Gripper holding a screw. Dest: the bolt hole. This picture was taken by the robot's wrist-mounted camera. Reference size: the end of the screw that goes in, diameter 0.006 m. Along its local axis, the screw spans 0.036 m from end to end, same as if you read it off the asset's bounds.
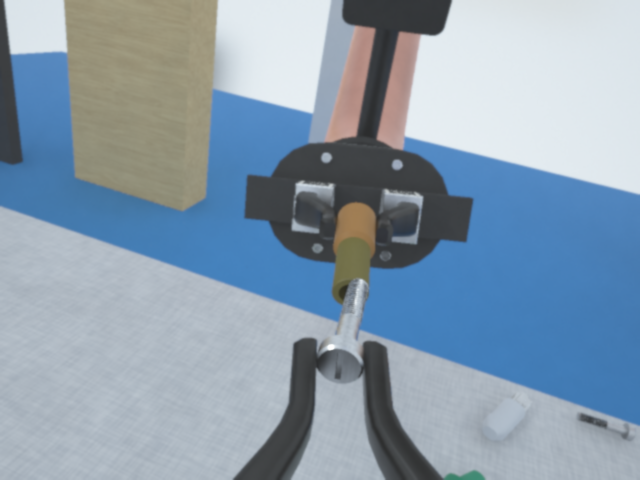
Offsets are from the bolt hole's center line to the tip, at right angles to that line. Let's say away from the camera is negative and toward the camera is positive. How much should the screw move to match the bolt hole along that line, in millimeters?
-4 mm
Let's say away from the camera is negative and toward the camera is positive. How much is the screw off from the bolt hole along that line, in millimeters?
+4 mm
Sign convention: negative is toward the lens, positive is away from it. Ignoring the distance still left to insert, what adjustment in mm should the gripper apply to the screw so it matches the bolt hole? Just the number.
4
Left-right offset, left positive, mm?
-2 mm
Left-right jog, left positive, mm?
2 mm
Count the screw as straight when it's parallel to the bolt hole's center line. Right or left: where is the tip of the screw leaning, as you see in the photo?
right
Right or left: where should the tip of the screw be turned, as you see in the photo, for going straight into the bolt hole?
left
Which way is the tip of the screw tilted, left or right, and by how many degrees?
Right, 5.4 degrees
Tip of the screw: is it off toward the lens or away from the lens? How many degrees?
Away from the lens, 7.2°
